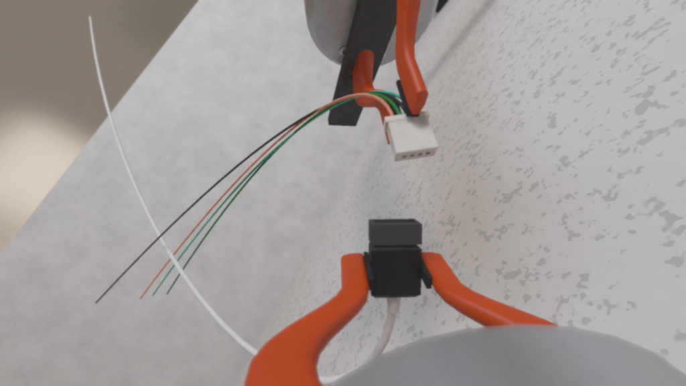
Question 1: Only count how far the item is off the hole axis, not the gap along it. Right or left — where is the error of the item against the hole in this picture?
Right
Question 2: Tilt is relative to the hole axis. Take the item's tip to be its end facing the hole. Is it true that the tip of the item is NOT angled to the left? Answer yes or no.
yes
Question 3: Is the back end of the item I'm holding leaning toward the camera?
No.
